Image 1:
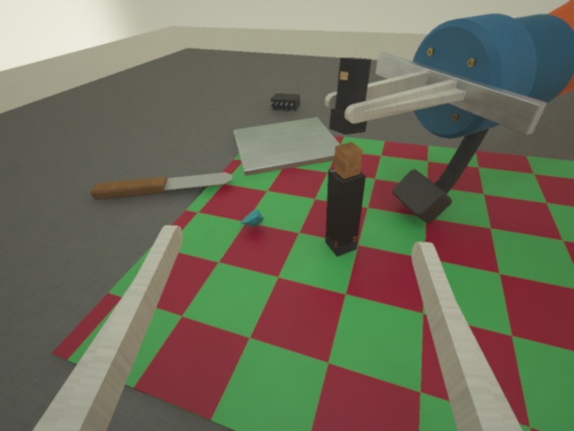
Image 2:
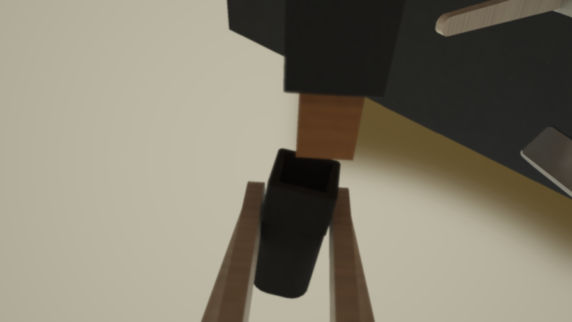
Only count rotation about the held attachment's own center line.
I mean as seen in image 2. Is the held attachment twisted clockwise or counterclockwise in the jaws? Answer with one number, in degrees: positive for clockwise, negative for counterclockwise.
6
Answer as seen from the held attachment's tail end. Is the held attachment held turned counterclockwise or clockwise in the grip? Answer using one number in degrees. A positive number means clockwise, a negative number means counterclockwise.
-6
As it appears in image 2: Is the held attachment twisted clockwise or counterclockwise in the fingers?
clockwise
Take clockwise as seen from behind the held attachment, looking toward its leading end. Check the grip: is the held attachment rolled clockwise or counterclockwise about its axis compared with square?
counterclockwise
